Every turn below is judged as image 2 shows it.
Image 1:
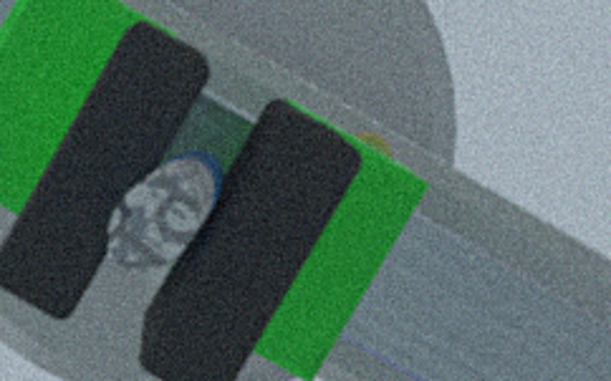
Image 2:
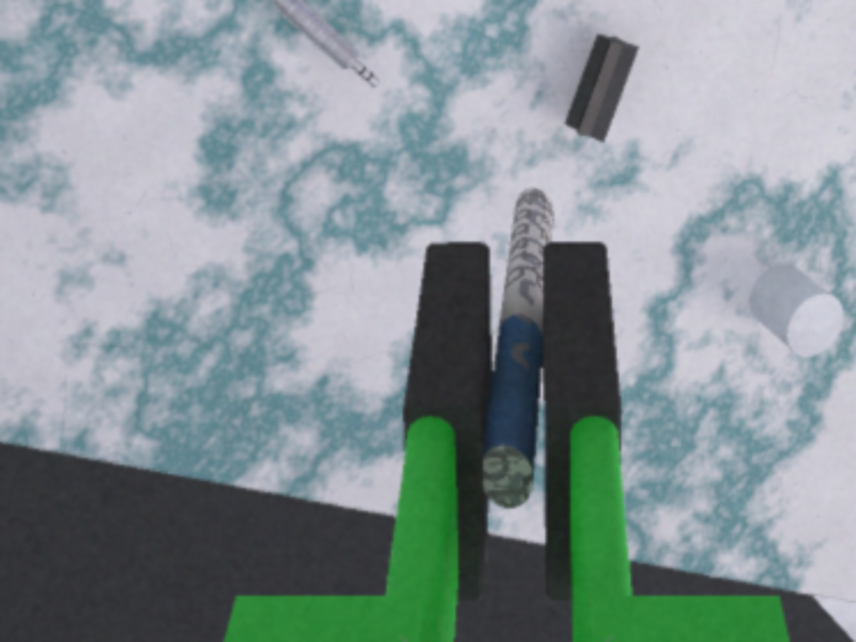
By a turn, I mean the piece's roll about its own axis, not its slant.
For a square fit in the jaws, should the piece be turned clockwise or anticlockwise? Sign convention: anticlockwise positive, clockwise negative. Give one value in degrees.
-7
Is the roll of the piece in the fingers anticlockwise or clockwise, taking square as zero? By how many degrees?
7° anticlockwise
